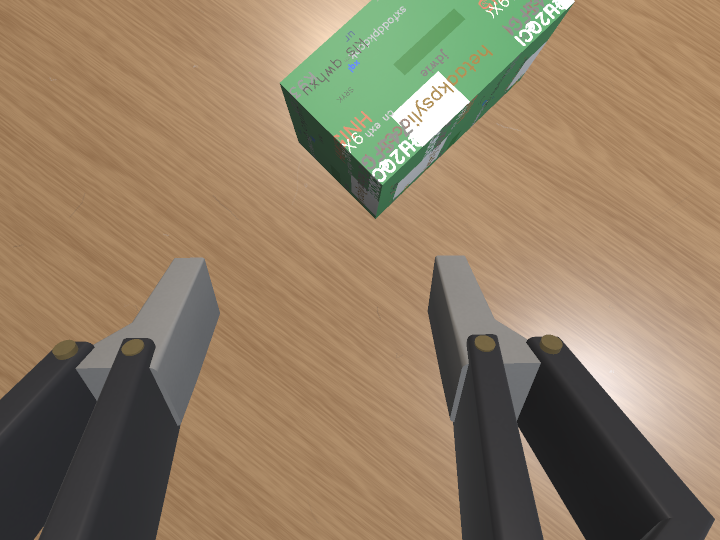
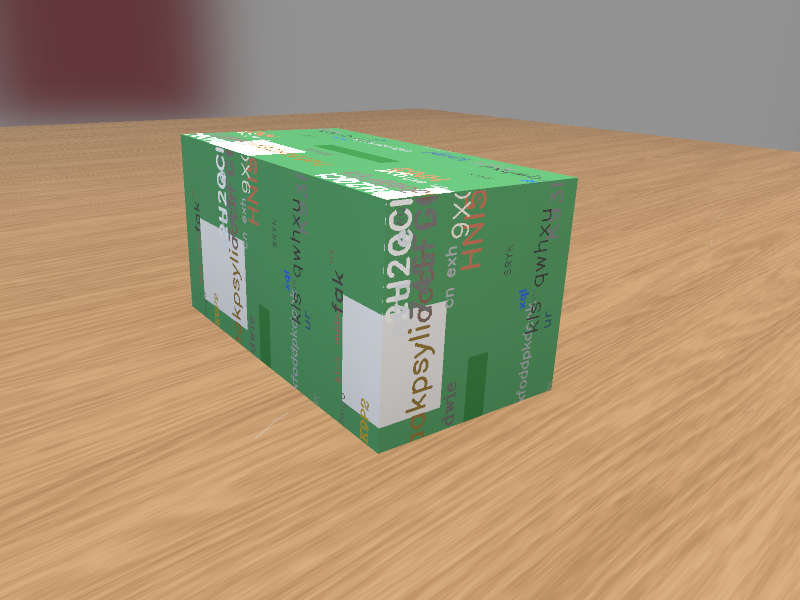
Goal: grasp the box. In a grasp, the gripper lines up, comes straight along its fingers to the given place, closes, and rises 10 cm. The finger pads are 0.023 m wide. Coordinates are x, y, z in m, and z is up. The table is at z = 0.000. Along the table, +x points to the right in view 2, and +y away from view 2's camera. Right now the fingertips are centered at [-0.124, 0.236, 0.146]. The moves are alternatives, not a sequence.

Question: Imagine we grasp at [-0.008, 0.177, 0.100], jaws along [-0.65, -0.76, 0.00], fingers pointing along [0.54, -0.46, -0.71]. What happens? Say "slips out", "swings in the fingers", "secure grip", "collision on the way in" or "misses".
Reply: misses

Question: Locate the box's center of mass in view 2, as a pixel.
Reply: [352, 252]

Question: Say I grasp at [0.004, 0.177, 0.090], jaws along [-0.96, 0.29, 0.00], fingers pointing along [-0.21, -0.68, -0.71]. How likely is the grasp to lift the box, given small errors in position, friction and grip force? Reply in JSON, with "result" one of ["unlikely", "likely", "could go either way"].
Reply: {"result": "unlikely"}

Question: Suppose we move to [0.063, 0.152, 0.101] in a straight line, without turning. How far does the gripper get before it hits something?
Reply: All the way
